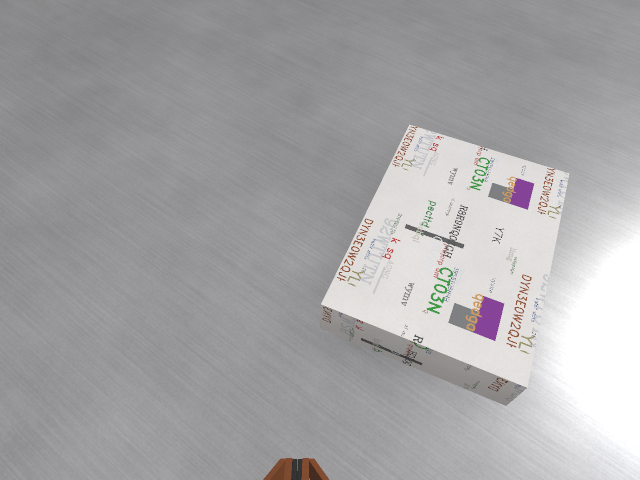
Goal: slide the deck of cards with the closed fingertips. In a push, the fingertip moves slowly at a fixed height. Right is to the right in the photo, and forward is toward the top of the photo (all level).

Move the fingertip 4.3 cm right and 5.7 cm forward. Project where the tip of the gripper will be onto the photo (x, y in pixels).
(418, 297)

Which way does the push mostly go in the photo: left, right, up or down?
up

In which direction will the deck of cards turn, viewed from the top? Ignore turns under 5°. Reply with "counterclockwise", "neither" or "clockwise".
neither
